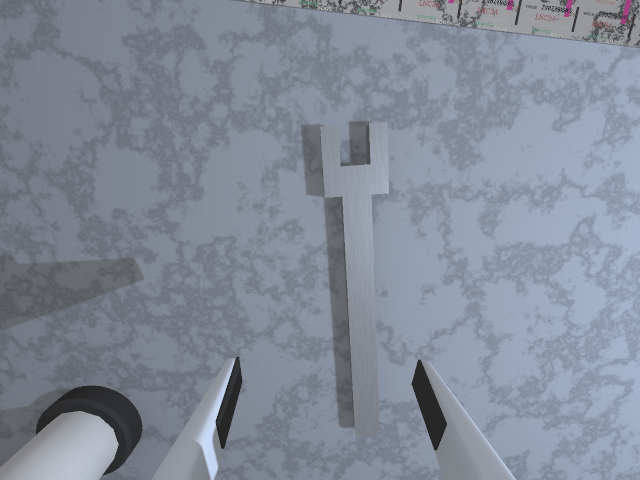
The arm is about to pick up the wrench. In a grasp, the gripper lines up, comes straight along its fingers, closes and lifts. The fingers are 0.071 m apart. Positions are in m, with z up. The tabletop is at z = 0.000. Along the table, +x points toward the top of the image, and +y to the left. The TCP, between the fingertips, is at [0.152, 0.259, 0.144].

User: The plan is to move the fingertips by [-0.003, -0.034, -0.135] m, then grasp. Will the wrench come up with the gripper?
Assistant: Yes.

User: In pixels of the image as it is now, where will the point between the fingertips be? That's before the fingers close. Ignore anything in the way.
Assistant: [359, 274]

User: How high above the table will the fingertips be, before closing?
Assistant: 0.009 m

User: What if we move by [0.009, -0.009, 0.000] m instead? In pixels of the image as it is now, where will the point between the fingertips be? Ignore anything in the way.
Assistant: [351, 349]

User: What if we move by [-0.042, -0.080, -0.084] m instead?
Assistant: [429, 345]

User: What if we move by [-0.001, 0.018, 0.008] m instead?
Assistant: [282, 386]

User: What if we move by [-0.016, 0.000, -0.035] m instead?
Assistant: [325, 354]
